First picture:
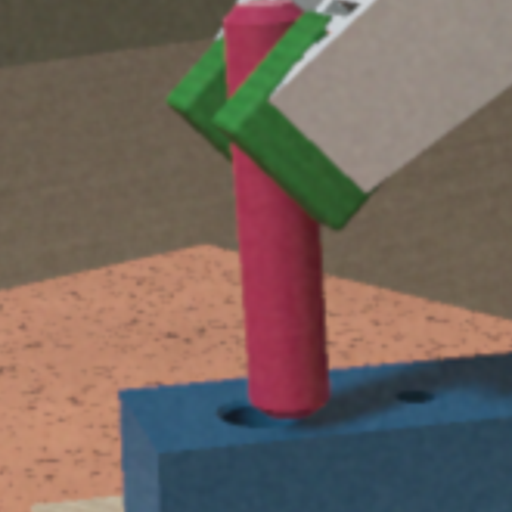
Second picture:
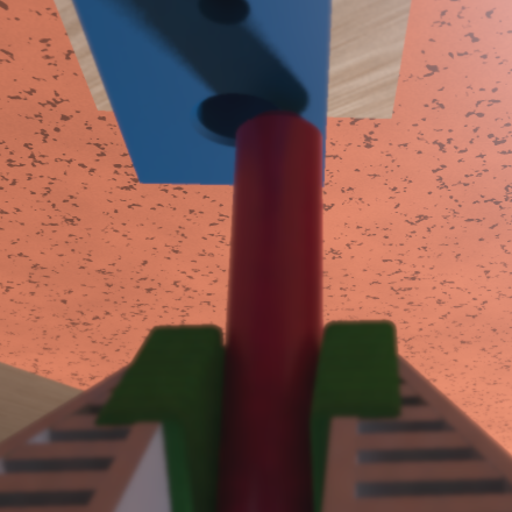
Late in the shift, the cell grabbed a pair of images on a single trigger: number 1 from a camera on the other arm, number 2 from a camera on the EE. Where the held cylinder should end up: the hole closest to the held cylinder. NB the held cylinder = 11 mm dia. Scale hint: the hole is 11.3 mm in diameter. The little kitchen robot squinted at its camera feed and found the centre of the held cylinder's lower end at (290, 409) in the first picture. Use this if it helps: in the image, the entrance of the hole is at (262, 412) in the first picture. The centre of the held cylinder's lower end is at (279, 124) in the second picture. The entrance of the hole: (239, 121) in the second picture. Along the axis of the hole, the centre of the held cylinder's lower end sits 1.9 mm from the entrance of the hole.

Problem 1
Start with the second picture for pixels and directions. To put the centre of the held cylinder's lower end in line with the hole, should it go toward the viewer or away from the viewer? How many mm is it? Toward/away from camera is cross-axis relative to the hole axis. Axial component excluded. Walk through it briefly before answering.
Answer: The second picture: tip at (279, 124), hole at (239, 121)
The first picture: tip at (290, 409), hole at (262, 412)
Let g be the gap along the axis, d the offset away from the second picture's camera, and s the offset to the right in the second picture
s ≈ 5.3 mm
In the second picture it looks -0.1 mm out along the axis: 0.83 g + 0.55 d - 0.02 s = -0.1
In the first picture it looks 3.8 mm across the axis (right is positive): -0.98 d + 0.17 s = 3.8
Solving: g = 2.0 mm, d = -3.0 mm
Answer: 3.0 mm away
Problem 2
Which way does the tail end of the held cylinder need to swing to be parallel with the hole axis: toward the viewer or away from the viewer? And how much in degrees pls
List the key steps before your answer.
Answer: If it were straight, the held cylinder would be seen about 56° from end-on
It's seen about 59° from end-on
Its tail end leans 59 - 56 = 3° away from the viewer, so its tip points toward the viewer
Answer: 3° toward
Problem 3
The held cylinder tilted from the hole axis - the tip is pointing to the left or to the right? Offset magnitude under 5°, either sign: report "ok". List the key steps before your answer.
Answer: Tip at (279, 124)
30 mm back along its center line: (274, 353)
If it were straight, that would be at (268, 349)
The difference has a component of 6.5 px to the right
At about 9.02 px/mm, that's 6.5 / 9.02 = 0.7 mm
Its tail end leans asin(0.7 / 30) = 1° that way, so its tip points to the left
Answer: ok
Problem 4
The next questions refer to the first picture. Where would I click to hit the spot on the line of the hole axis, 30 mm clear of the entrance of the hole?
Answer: (257, 201)
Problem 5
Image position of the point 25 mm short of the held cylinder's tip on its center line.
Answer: (279, 233)
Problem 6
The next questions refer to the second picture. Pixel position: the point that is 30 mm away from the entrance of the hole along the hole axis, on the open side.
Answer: (221, 339)
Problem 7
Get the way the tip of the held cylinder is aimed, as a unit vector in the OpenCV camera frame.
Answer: [-0.04, -0.89, 0.46]
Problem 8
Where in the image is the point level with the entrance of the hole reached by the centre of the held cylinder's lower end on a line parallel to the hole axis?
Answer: (280, 112)
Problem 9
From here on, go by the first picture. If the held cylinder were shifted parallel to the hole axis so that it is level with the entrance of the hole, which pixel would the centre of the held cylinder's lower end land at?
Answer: (290, 423)
